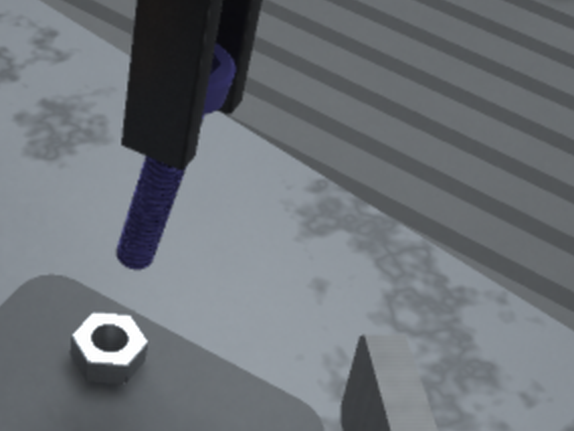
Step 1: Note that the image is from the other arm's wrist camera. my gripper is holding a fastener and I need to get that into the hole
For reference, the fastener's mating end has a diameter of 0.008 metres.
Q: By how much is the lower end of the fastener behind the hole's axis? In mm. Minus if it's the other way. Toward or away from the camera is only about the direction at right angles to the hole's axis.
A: 3
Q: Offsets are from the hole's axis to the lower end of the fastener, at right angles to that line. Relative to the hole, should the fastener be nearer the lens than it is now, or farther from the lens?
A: Nearer
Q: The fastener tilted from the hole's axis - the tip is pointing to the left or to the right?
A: left
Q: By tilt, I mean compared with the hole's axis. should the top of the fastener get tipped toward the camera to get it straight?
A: no
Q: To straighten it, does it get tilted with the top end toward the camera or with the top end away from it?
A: Top away
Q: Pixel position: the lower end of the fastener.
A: (134,255)
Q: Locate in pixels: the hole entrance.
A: (109,338)
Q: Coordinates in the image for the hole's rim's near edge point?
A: (107,352)
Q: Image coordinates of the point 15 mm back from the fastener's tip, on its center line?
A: (150,208)
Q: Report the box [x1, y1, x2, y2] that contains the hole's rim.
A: [90, 323, 129, 353]
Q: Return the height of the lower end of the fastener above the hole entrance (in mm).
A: 23
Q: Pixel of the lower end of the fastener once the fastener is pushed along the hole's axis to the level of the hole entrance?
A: (124,329)
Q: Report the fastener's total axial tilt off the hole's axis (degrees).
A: 9
